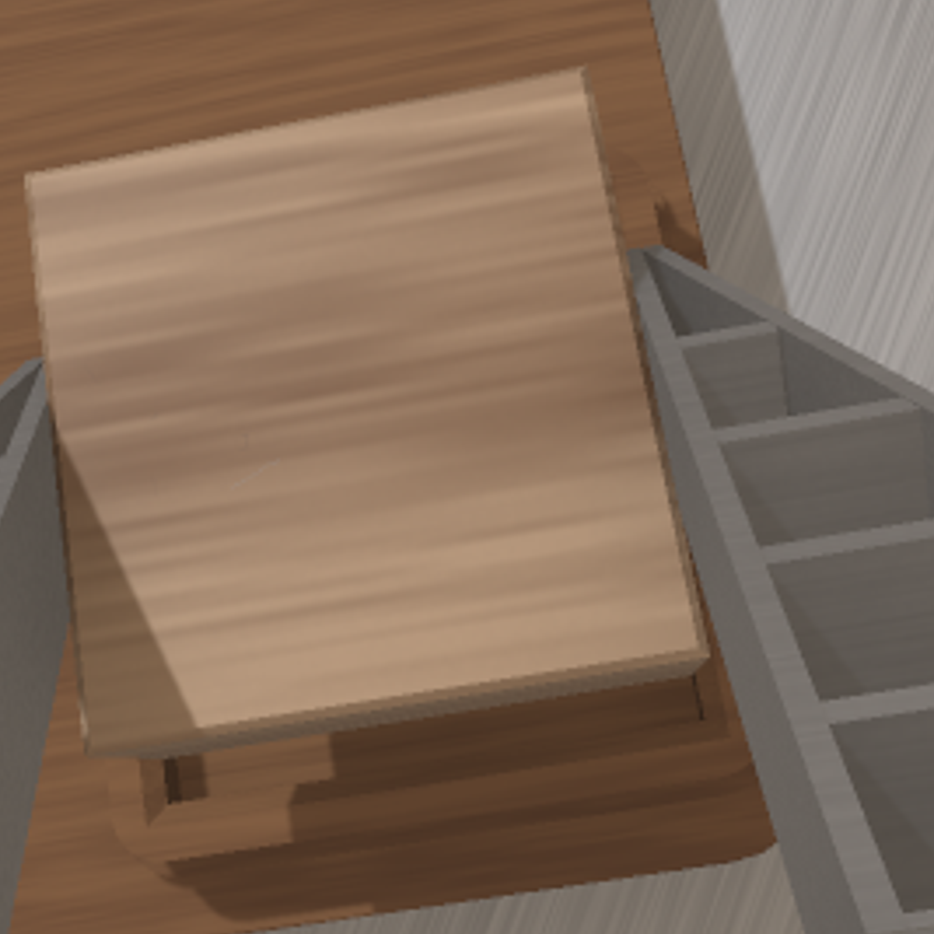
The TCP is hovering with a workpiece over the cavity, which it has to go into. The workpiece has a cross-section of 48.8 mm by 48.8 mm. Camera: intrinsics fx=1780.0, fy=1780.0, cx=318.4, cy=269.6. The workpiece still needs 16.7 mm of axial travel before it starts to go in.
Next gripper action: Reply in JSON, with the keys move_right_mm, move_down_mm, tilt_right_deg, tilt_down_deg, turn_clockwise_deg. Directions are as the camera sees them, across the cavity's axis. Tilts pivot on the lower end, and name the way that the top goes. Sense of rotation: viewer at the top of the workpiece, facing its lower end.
{"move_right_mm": -1.4, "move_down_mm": 0.8, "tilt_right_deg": 0, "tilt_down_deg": 0, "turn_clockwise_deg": 0}
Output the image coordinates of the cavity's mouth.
[387, 492]
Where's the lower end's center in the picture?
[382, 457]
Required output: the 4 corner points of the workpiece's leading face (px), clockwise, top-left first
[114, 267], [582, 179], [681, 668], [171, 749]
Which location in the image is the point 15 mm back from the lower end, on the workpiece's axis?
[363, 427]
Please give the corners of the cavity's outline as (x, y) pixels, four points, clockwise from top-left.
[103, 289], [599, 197], [706, 720], [163, 804]
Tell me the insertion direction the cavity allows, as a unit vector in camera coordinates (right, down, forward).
[0.15, 0.27, 0.95]
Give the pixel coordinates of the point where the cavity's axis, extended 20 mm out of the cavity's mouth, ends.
[363, 460]
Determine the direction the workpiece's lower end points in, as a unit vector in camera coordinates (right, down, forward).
[0.15, 0.27, 0.95]
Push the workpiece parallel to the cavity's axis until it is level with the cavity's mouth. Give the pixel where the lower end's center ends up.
[400, 484]
